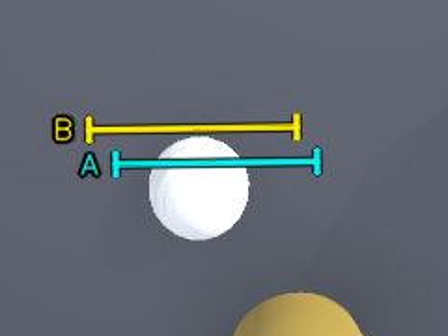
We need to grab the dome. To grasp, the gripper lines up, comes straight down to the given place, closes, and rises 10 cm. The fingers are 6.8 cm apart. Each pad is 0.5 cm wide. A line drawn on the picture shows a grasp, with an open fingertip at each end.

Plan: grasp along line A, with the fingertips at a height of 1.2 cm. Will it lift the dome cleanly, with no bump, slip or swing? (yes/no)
no
